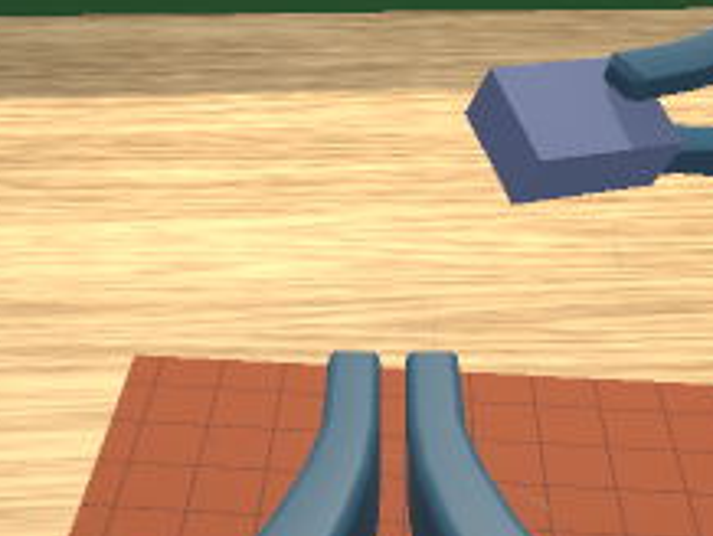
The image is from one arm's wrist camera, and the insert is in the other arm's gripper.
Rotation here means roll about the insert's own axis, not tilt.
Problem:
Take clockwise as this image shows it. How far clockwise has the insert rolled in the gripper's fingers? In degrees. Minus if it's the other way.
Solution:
13.3
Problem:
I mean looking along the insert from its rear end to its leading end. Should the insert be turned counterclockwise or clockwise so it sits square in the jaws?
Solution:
Clockwise
